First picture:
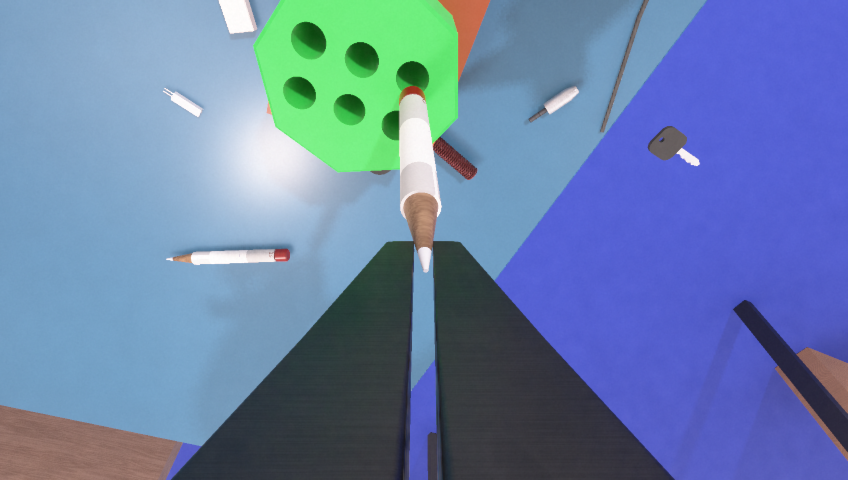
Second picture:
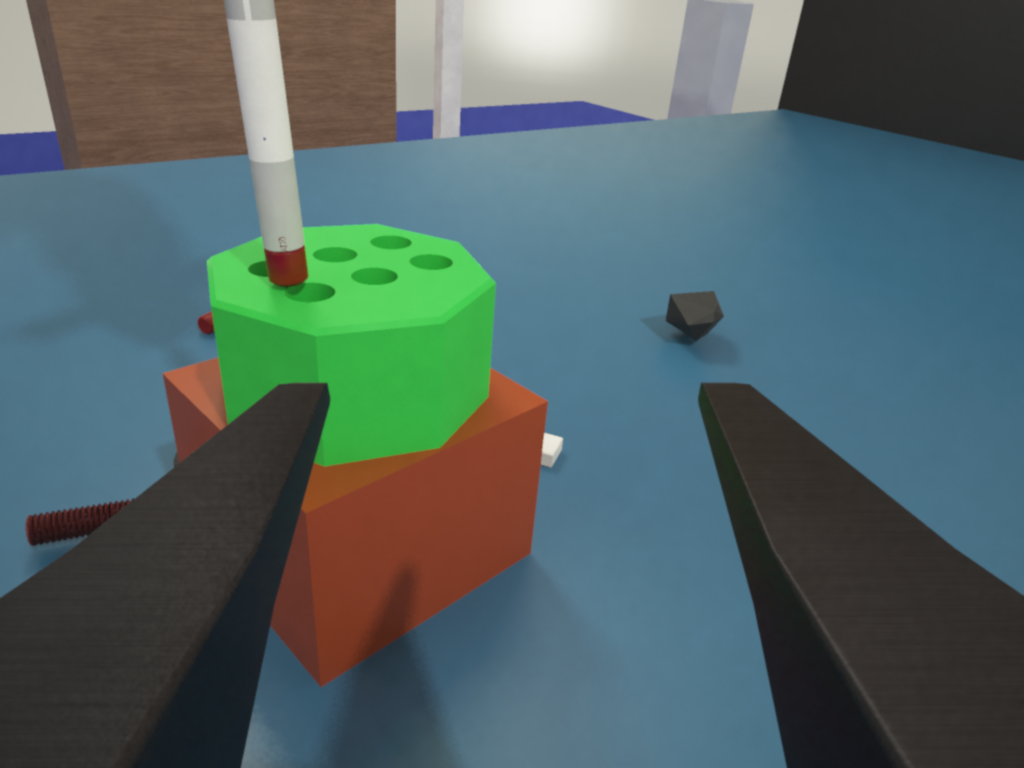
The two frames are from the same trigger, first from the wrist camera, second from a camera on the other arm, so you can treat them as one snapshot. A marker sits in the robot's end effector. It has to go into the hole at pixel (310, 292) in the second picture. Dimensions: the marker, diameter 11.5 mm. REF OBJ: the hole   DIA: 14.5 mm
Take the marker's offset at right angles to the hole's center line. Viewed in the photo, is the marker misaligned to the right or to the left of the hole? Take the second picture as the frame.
Left

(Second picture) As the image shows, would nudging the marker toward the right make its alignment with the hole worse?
No

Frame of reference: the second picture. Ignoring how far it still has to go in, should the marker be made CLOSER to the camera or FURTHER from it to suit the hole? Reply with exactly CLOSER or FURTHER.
CLOSER

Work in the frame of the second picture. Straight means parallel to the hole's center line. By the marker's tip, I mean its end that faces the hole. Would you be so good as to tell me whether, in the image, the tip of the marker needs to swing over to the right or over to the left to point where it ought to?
It needs to swing 3° over to the left.
